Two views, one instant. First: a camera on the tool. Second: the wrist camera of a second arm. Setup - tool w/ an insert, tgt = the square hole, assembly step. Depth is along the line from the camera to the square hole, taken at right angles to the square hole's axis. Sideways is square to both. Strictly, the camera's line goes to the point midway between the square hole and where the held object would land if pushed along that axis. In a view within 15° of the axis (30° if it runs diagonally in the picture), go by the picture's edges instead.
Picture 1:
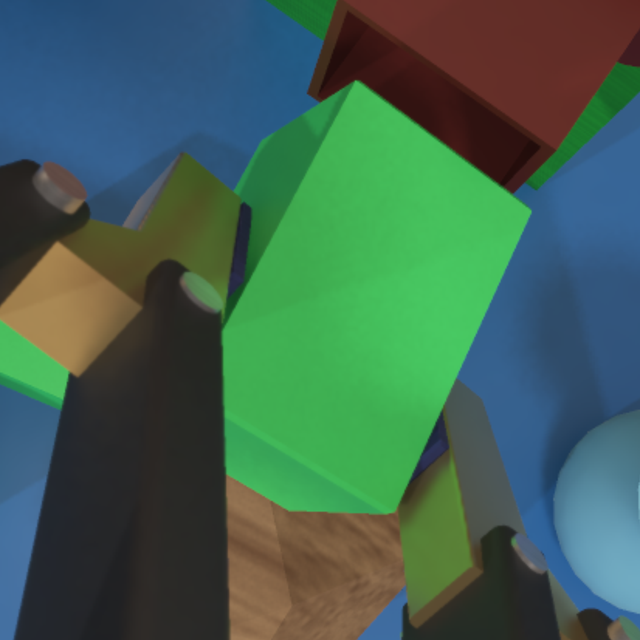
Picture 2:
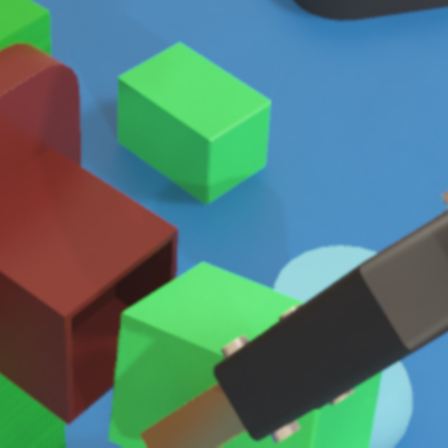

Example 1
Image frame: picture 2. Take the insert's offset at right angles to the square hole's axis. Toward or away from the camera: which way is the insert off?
Away from the camera

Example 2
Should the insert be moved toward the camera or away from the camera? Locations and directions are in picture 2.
toward the camera

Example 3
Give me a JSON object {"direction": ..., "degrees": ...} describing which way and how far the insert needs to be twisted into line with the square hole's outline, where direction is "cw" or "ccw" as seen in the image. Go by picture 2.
{"direction": "ccw", "degrees": 17}

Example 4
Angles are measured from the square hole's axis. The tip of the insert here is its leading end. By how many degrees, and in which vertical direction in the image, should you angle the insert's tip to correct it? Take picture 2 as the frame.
10° up

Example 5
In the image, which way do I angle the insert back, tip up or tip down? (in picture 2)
Tip up

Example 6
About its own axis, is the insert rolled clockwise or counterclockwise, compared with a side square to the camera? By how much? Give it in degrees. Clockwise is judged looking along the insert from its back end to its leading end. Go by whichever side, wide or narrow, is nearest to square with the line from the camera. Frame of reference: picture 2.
counterclockwise, 35 degrees
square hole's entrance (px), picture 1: [419, 119]
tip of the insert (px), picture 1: [392, 170]
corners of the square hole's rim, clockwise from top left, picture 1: [347, 10], [541, 146], [480, 210], [317, 96]
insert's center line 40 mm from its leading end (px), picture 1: [250, 450]
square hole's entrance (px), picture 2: [123, 326]
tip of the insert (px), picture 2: [154, 347]
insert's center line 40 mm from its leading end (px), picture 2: [339, 427]
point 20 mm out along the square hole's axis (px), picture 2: [202, 382]
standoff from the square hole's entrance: 7.2 mm
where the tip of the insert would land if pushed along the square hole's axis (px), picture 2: [126, 328]
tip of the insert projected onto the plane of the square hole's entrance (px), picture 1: [423, 126]
